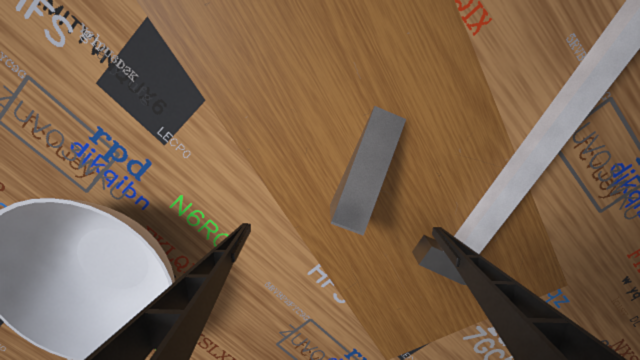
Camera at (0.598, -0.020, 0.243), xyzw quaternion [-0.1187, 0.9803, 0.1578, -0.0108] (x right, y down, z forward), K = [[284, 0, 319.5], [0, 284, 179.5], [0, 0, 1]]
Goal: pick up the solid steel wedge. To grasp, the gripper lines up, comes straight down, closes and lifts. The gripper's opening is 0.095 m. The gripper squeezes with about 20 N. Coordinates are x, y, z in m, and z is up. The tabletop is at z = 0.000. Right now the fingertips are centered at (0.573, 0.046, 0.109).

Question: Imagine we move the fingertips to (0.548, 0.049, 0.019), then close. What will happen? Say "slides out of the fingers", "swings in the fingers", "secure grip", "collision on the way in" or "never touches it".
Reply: secure grip

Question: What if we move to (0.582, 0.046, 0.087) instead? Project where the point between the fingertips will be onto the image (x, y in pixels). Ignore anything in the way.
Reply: (324, 207)

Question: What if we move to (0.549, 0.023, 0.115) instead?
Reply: (402, 202)

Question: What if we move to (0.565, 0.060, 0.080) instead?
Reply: (345, 228)

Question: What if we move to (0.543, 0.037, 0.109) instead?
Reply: (401, 226)

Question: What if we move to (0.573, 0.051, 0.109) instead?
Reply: (338, 236)

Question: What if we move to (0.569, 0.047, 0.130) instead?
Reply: (352, 252)

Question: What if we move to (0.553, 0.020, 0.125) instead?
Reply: (400, 204)

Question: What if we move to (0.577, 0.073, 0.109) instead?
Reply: (322, 268)
